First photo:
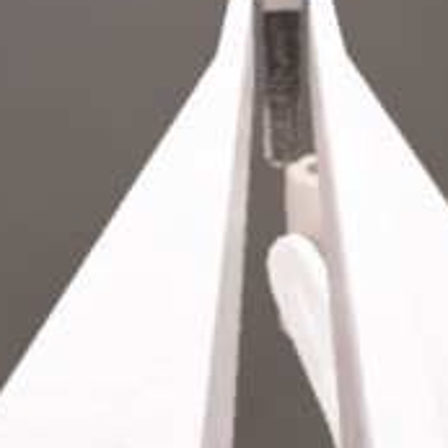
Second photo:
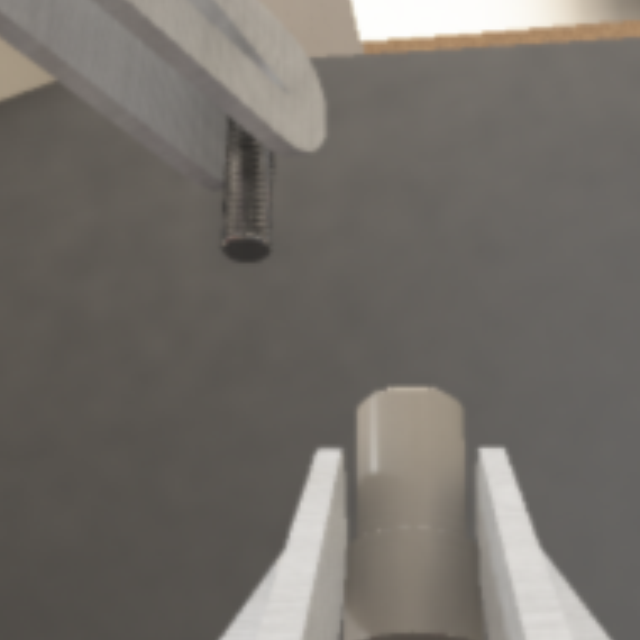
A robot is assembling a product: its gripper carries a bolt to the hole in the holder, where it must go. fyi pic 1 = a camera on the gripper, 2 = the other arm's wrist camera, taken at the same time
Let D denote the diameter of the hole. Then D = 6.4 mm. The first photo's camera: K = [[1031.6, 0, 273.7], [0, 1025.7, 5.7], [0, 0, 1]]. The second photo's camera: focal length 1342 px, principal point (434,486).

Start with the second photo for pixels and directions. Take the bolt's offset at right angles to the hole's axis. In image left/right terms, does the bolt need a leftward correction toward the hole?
No

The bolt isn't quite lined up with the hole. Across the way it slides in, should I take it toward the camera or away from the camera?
away

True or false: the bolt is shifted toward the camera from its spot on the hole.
True
